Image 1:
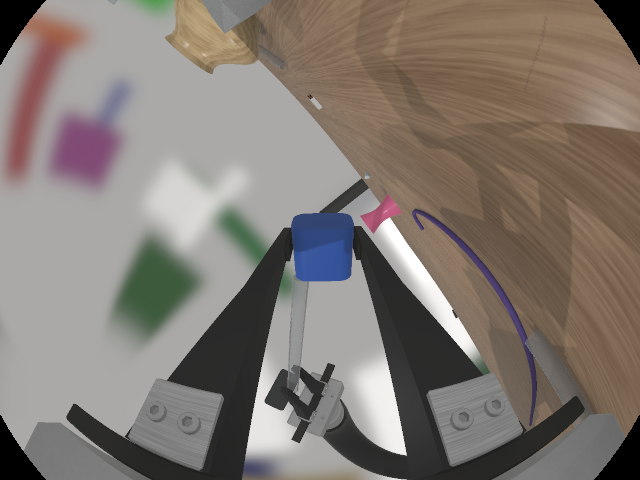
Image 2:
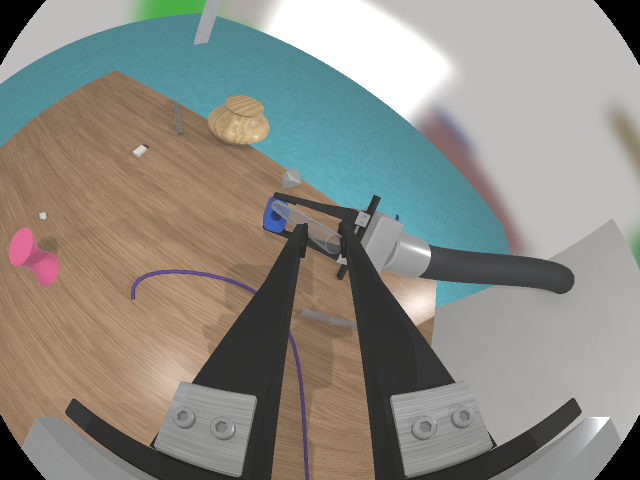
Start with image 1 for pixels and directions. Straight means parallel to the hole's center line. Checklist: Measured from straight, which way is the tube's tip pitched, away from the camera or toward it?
The tip is pitched 7° away from the camera.
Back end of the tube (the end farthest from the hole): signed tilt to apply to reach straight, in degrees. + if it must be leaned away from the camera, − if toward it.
7°
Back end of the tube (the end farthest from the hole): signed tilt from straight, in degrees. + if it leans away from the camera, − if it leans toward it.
-7°
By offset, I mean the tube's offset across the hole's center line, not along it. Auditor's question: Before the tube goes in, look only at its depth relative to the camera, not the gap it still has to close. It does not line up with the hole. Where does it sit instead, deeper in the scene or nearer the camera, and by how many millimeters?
Deeper in the scene, 5.6 mm
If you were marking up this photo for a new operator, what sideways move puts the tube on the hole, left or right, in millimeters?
Right, 11.8 mm
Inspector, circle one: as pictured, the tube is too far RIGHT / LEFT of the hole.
Left
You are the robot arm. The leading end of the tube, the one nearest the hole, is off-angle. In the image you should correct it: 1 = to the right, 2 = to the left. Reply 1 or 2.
2
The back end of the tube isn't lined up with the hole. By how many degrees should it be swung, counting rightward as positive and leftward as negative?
+8°
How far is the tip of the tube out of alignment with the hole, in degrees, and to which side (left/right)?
8 degrees, right
